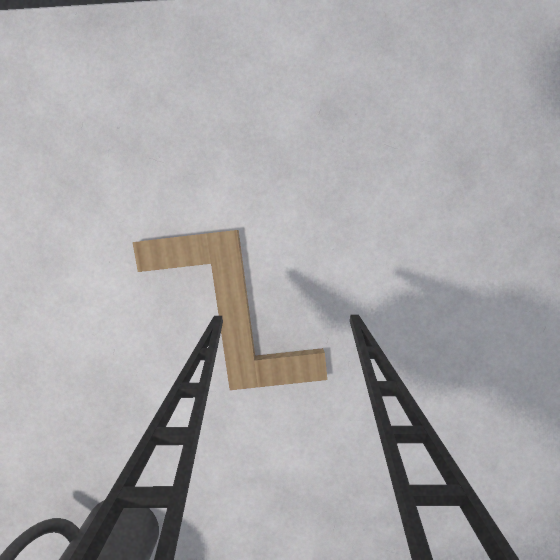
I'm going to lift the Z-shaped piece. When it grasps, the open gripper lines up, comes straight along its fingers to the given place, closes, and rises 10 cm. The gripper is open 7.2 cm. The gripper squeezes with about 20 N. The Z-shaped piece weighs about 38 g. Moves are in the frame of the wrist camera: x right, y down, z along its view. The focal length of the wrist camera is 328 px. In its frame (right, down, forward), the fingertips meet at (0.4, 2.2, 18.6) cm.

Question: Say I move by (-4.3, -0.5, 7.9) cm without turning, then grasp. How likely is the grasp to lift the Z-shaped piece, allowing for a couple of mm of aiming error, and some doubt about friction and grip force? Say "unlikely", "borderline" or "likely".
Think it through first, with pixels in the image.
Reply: Open fingertips: (186, 301) and (275, 300)
Their height above the table: 0.7 cm
Way in: clear.
The fingers overlap it by 0.5 cm from their tips.
Width at the pads: 2.3 cm
Once gripped, the pads press on it about 5° from head-on.
Weight: about 38 g
Center of mass: (234, 311)
The pads can hold that.
Answer: likely

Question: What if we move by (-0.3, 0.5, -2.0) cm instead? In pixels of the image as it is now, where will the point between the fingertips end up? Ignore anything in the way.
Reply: (281, 333)

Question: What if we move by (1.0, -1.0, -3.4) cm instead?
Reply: (309, 304)

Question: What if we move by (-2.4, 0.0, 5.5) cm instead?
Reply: (251, 309)
